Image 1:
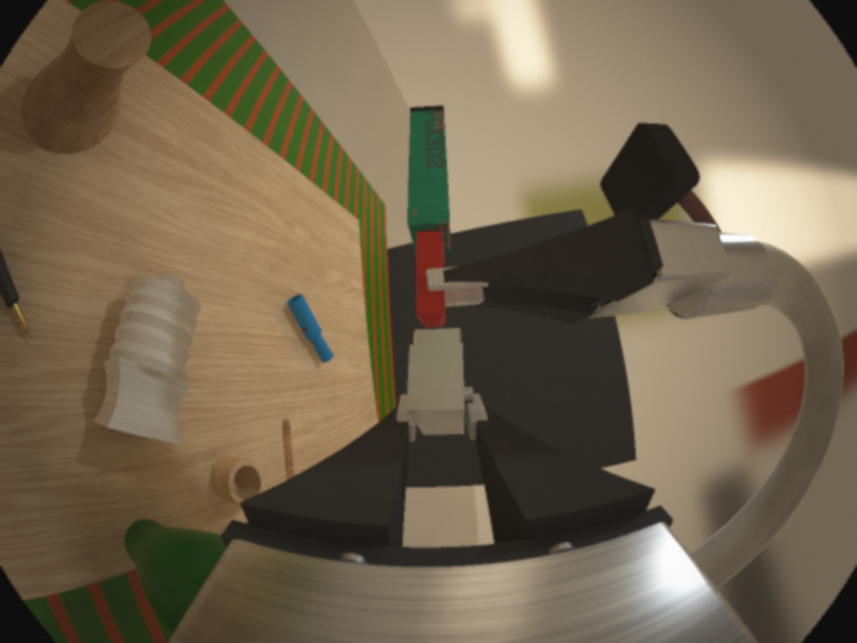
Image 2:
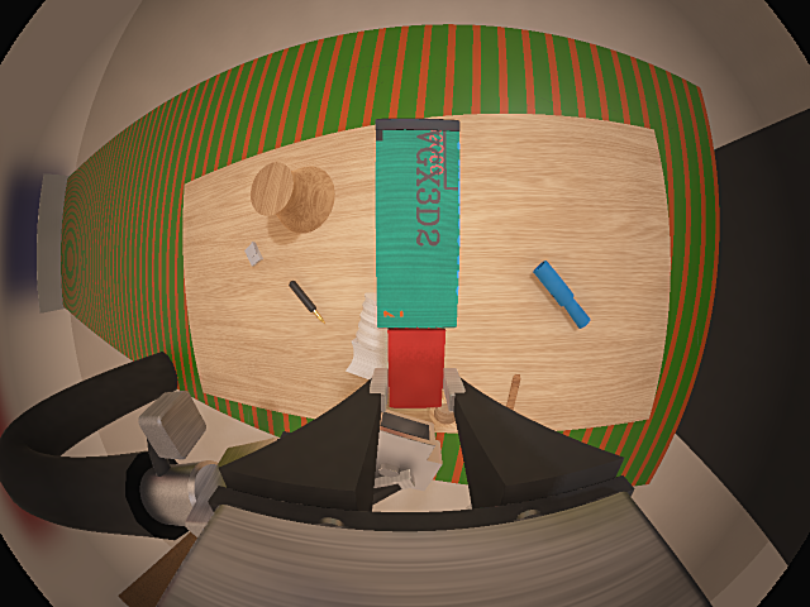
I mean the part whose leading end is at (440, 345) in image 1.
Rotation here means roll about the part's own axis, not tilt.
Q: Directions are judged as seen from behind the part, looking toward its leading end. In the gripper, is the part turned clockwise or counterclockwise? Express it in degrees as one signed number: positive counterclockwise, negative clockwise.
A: +6

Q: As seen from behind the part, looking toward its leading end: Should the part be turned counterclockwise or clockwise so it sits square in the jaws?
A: Clockwise

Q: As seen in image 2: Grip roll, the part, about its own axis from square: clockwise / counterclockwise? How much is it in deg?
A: Clockwise, 6°

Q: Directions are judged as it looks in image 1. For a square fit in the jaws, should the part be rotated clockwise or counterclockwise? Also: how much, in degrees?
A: Clockwise, 6°
